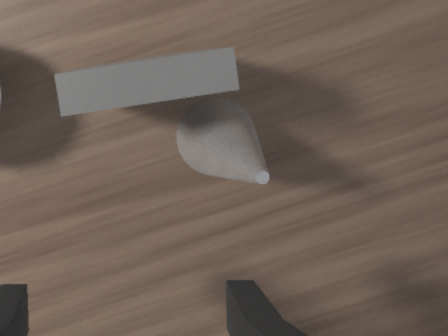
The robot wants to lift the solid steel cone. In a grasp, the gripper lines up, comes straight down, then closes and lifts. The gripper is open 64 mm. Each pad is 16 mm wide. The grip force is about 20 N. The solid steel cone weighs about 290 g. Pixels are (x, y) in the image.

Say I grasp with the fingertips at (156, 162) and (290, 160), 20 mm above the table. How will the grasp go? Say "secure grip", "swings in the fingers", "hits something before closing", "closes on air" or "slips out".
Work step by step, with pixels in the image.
Way in: clear.
The fingers overlap it by 53 mm from their tips.
Width at the pads: 30 mm
Once gripped, the pads press on it about 15° from head-on.
Weight: about 290 g
Center of mass: (225, 145), 7 mm horizontally from the middle of where it's gripped
The pads can hold that.
Answer: secure grip
